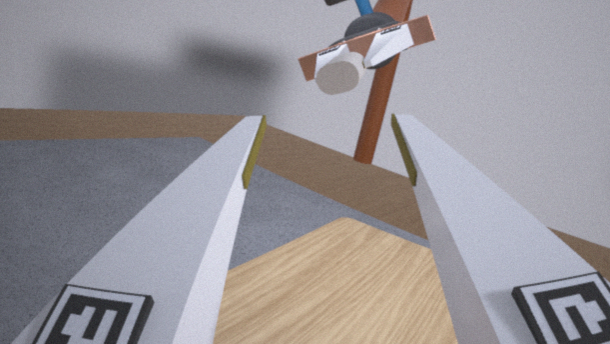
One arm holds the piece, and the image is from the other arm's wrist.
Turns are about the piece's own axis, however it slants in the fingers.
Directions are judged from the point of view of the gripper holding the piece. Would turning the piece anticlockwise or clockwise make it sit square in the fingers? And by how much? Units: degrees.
4° clockwise
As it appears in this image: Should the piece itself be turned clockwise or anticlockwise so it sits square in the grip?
Anticlockwise
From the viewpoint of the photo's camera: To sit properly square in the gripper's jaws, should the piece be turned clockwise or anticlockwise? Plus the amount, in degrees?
4° anticlockwise
